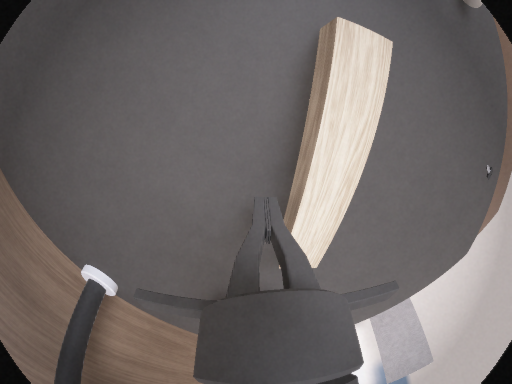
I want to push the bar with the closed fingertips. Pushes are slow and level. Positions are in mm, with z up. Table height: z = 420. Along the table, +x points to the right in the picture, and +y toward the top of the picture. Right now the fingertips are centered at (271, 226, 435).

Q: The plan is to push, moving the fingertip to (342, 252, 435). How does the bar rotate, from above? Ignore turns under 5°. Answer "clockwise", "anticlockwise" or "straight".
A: anticlockwise

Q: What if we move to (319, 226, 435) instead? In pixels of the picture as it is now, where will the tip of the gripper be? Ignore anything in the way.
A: (324, 202)
